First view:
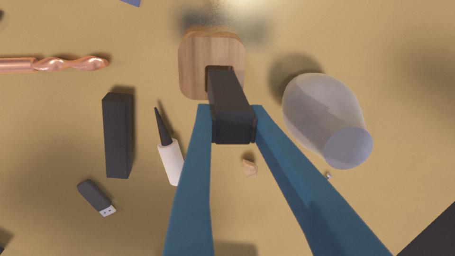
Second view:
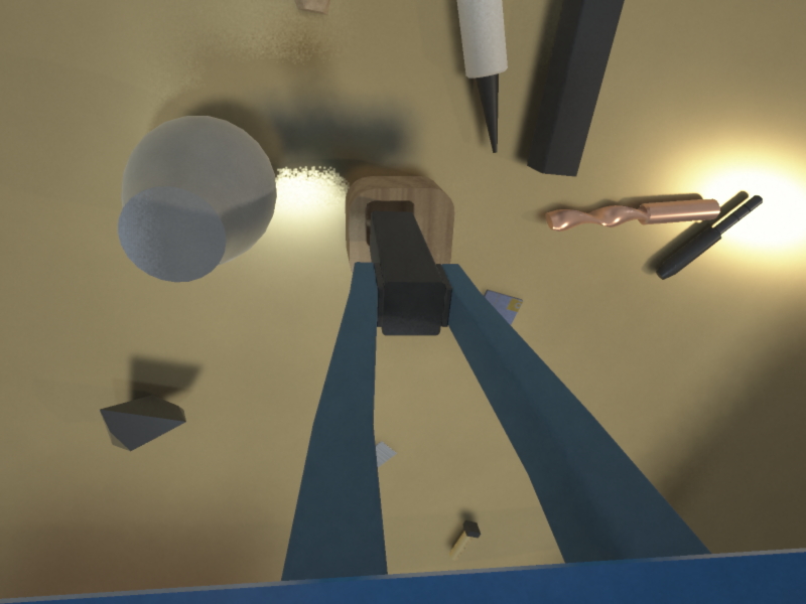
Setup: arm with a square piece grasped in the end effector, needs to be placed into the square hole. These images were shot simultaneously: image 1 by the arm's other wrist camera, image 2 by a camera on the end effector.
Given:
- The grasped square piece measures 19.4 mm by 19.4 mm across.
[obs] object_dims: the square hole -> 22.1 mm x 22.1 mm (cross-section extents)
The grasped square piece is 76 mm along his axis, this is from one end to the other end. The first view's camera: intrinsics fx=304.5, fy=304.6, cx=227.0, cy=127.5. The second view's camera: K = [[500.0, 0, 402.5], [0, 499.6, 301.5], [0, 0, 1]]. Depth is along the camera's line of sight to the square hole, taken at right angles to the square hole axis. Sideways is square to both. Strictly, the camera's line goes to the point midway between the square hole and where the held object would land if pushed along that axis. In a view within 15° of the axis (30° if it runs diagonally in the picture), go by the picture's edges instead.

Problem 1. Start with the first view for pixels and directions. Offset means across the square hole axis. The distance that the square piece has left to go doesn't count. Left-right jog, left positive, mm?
1 mm
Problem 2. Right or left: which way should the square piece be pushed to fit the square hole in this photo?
It should be pushed to the left.
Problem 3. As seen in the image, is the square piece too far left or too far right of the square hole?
Too far right
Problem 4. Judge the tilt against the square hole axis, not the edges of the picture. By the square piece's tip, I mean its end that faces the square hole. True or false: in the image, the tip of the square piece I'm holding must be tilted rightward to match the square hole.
True
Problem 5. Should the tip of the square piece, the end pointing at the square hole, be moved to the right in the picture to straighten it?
Yes
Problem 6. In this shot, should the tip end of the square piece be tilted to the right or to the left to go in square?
It should be tilted to the right.
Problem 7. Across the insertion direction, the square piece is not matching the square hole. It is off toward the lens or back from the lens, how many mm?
Toward the lens, 1 mm.
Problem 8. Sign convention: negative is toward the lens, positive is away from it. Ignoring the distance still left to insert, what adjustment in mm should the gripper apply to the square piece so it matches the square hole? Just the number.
1
